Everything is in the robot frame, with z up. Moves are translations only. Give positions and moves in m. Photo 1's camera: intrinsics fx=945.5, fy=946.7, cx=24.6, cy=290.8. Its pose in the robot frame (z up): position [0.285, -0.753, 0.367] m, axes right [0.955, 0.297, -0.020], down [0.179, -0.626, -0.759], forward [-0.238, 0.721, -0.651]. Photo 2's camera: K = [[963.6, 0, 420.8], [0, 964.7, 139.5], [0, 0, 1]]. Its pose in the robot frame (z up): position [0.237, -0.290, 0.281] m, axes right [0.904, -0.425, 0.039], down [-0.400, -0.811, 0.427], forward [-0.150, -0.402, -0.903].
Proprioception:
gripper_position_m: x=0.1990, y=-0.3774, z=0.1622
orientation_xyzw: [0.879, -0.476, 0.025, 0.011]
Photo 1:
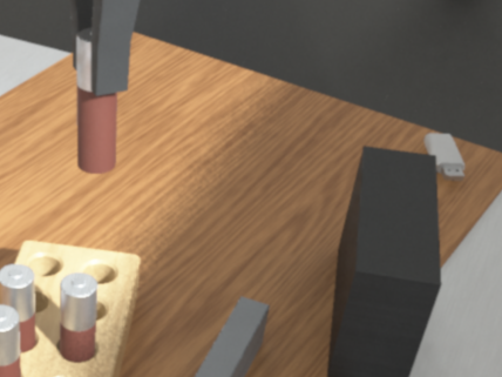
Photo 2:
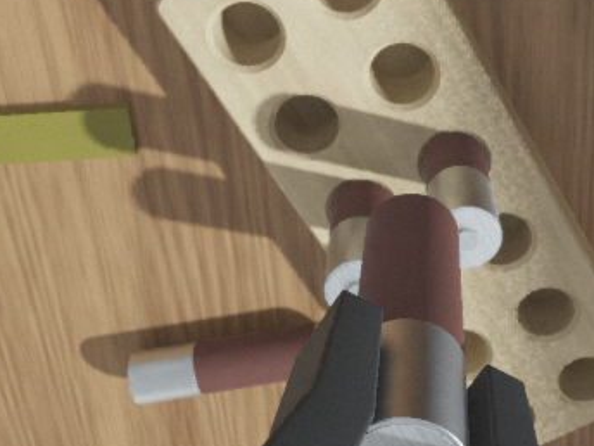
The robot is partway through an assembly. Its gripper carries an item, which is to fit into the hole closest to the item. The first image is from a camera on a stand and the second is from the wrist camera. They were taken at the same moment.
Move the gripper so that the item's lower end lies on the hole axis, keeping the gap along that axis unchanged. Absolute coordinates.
x=0.1980, y=-0.3795, z=0.1622
